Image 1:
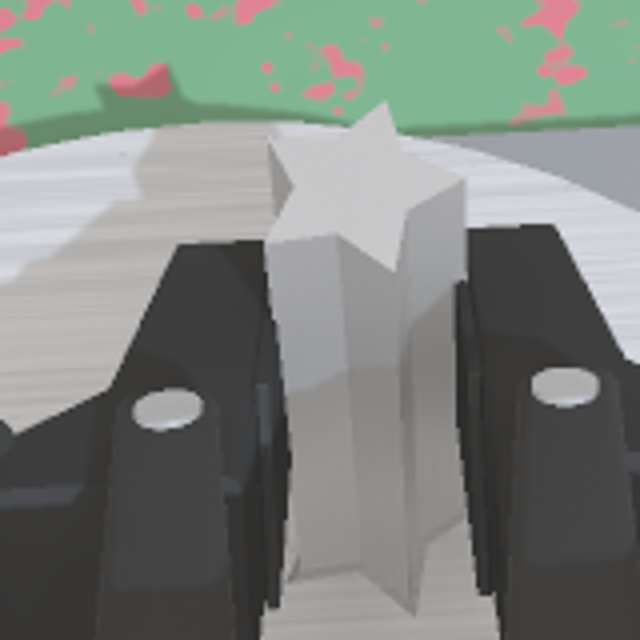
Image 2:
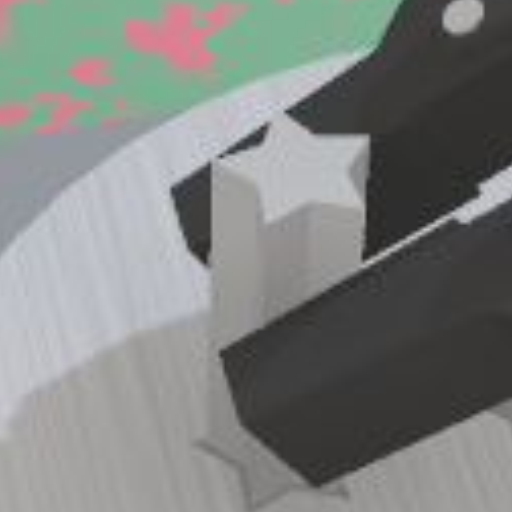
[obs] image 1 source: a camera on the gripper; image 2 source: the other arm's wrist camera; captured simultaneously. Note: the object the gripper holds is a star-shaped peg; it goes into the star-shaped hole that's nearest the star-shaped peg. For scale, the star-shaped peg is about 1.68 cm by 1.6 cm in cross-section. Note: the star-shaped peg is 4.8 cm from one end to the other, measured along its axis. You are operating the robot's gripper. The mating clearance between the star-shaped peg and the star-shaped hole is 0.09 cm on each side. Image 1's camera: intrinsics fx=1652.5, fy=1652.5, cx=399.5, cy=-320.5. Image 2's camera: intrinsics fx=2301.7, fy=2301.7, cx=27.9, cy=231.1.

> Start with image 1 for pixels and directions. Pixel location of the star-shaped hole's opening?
[375, 512]
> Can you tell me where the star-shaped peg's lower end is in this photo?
[375, 511]
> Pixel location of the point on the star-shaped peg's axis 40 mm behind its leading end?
[359, 247]
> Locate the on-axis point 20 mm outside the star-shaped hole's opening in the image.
[368, 389]
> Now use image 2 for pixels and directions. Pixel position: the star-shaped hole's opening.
[280, 450]
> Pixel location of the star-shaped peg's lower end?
[280, 449]
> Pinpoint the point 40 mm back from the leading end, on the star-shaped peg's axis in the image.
[295, 219]
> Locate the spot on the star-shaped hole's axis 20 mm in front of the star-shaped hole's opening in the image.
[286, 342]
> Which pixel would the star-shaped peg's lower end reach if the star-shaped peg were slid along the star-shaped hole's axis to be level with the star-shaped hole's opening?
[280, 450]
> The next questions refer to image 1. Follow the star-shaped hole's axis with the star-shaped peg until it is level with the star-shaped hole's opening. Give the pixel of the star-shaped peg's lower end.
[375, 512]
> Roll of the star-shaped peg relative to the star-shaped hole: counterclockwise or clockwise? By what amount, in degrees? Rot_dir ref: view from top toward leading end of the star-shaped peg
0°
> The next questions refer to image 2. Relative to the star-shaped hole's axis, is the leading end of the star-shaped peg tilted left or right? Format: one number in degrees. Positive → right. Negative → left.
0
